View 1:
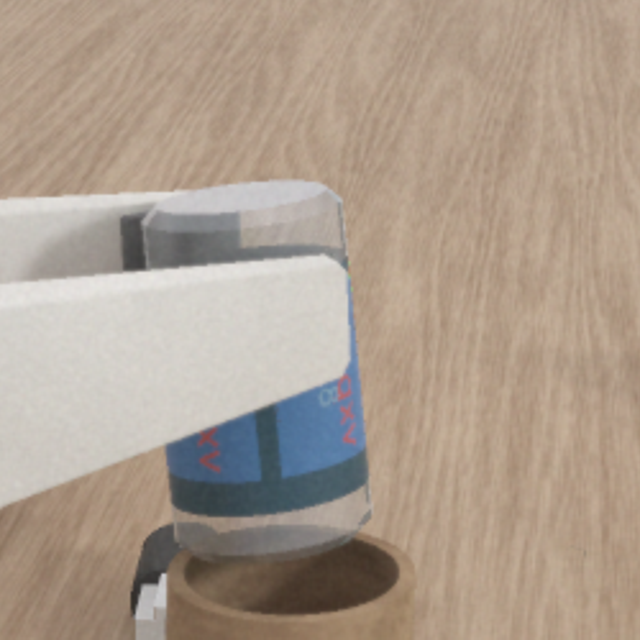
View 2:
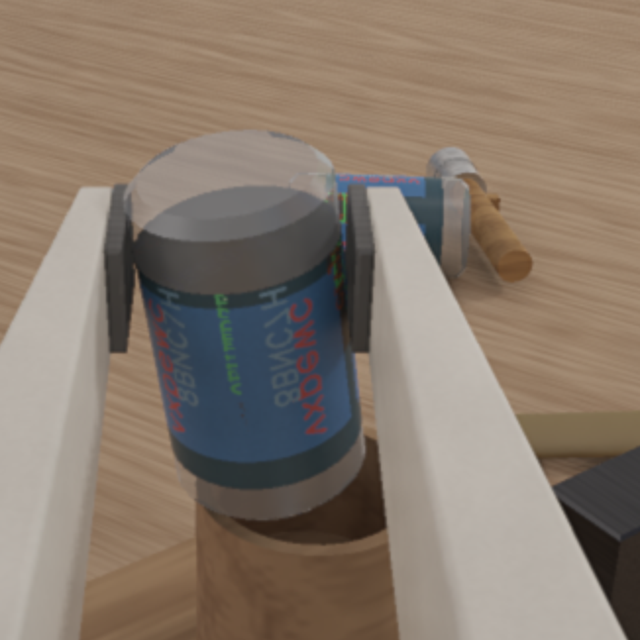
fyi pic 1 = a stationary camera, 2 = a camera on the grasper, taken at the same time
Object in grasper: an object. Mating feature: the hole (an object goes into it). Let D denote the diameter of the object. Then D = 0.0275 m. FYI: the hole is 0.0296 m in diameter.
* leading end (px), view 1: (275, 537)
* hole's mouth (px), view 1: (292, 571)
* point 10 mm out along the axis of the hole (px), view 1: (294, 502)
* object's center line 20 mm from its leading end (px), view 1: (261, 397)
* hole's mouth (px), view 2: (312, 480)
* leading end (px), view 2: (271, 464)
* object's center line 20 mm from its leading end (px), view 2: (254, 352)
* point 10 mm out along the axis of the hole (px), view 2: (314, 423)
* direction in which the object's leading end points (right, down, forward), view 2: [0.13, 0.85, 0.52]
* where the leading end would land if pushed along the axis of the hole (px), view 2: (271, 480)
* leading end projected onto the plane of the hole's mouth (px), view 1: (274, 555)

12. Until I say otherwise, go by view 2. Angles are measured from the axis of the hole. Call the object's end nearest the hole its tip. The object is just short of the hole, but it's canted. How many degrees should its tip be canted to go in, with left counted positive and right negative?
+7.7°

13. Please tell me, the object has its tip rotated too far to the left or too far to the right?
Too far to the right.

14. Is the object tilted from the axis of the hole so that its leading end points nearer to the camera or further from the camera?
further

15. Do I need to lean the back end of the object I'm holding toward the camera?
No.

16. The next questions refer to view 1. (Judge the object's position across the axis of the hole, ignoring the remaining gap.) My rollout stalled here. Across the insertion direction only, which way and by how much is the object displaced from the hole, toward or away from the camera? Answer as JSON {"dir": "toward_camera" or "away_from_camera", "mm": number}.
{"dir": "away_from_camera", "mm": 5}
